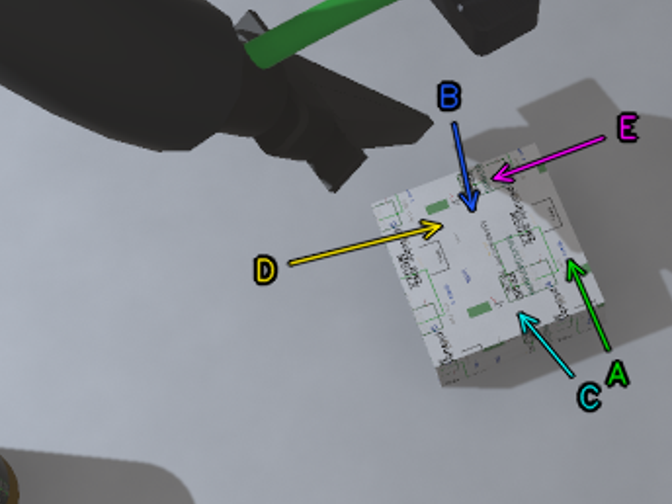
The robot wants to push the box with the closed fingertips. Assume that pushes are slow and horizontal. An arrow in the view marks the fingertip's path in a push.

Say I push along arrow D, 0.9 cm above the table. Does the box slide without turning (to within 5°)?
No.

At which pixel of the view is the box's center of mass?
[488, 264]

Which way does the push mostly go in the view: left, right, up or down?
right
